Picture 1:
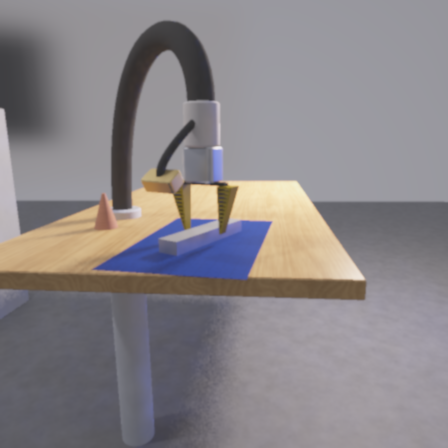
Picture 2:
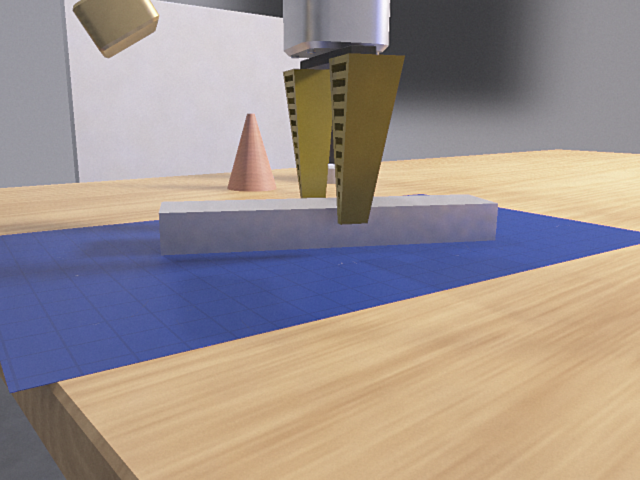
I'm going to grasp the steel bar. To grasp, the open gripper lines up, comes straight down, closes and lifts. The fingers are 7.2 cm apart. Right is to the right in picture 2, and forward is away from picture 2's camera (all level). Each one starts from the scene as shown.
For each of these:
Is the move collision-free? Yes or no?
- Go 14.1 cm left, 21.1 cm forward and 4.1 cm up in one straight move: No
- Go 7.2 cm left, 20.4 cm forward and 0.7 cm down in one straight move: No
